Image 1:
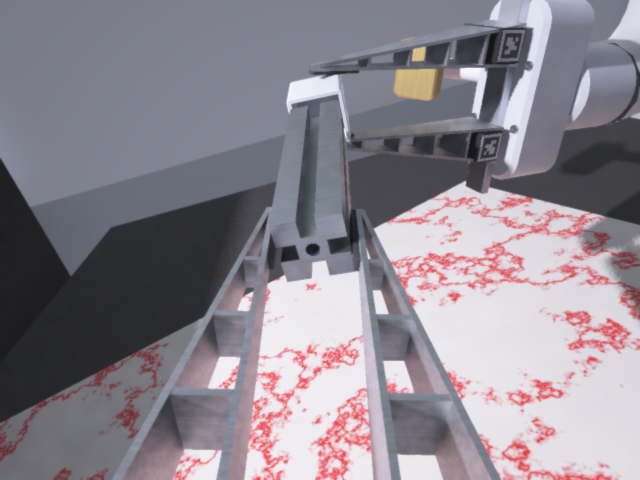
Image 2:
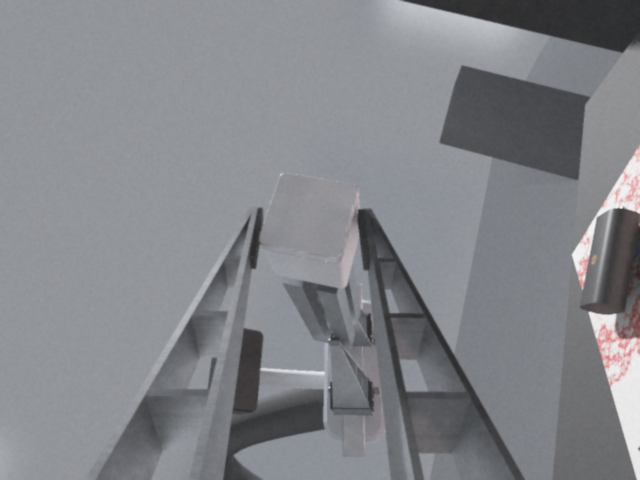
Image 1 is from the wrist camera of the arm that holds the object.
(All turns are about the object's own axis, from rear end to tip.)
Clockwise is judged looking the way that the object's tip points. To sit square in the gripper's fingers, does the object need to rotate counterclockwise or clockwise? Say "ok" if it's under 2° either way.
clockwise
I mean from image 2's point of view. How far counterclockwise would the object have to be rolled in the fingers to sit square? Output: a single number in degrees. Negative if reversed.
13.7
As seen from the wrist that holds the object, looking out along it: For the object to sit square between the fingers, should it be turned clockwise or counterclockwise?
clockwise
